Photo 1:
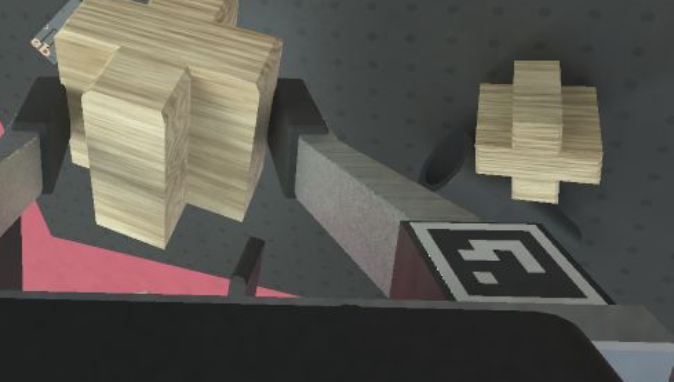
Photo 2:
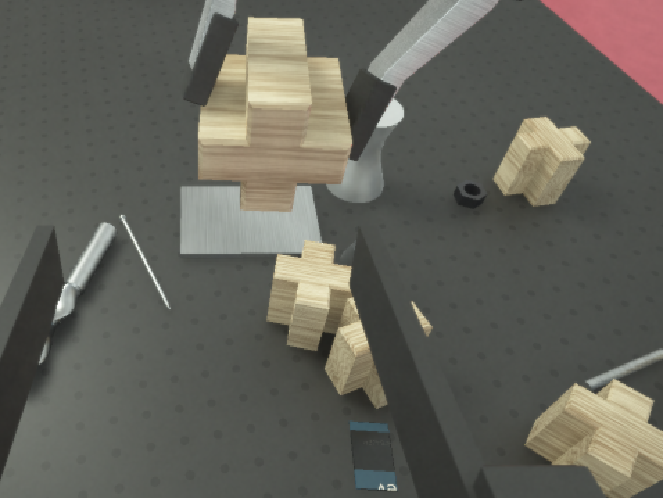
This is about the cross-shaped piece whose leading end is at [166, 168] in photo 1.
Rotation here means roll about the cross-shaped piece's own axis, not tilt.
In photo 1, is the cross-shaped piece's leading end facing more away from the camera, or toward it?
Away
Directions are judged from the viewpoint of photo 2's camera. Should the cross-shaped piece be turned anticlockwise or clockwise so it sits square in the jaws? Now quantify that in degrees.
Clockwise, 22°
